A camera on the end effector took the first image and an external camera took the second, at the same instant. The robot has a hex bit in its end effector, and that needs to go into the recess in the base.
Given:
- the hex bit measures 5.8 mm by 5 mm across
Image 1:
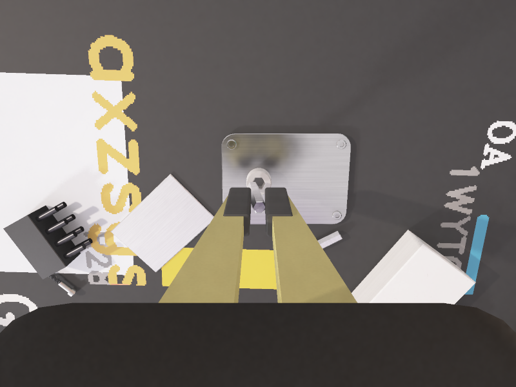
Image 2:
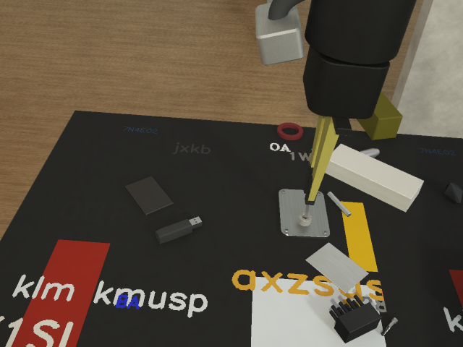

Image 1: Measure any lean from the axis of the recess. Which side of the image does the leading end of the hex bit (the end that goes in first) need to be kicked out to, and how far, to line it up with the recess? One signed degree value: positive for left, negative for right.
-5°
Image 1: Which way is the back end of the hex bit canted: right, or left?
It's canted right.
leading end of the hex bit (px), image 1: [252, 186]
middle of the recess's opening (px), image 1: [258, 183]
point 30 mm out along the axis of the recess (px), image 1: [259, 200]
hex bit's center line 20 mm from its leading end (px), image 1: [256, 196]
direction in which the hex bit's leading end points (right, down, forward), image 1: [-0.09, -0.25, 0.96]
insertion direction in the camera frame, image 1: [0.00, -0.27, 0.96]
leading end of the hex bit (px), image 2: [306, 216]
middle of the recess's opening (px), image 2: [305, 216]
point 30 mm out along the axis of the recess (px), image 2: [309, 195]
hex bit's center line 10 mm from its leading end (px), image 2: [308, 208]
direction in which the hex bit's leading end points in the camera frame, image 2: [-0.03, 0.81, 0.59]
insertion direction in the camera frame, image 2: [-0.05, 0.75, 0.66]
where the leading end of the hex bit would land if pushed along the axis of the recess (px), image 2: [306, 218]
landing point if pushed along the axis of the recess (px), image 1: [252, 185]
